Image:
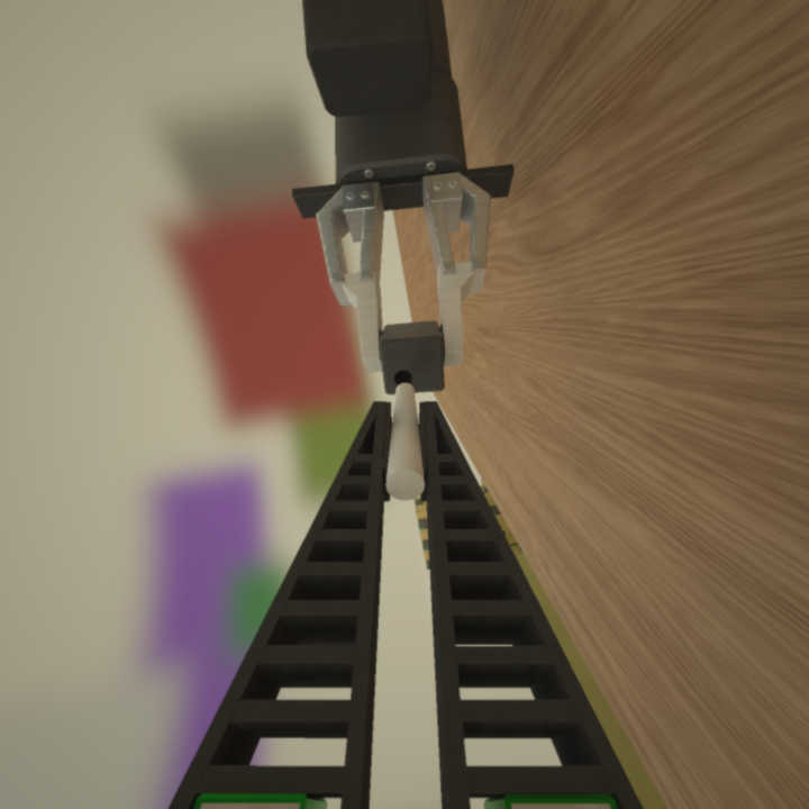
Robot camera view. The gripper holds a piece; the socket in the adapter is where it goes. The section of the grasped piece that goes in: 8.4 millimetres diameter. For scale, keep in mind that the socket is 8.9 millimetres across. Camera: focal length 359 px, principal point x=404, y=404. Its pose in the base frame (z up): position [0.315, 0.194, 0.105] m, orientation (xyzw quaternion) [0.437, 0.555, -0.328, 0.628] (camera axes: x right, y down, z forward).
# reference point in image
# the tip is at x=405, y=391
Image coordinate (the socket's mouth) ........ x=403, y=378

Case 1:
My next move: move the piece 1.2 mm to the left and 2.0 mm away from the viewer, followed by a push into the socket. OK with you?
Not yet. That move goes the wrong way. Move the piece 1.2 mm to the left and 2.0 mm toward the viewer. Then push it straight in.
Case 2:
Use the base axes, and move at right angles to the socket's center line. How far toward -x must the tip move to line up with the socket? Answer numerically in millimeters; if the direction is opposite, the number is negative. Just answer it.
2.2
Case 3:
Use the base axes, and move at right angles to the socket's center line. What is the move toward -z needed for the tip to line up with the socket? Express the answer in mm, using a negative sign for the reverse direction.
-0.7
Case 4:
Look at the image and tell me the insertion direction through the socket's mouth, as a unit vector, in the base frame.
[-0.02, -0.99, -0.10]
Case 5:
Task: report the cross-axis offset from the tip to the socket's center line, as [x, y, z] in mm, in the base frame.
[-2.2, 0.0, 0.7]
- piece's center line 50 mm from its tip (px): x=405, y=451
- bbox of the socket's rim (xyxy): [394, 370, 412, 387]
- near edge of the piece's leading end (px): x=405, y=383
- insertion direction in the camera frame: [0.02, -0.44, 0.90]
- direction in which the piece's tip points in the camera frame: [0.00, -0.42, 0.91]
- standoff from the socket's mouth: 9.7 mm
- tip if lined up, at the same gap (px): x=402, y=387
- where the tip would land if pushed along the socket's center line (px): x=405, y=383
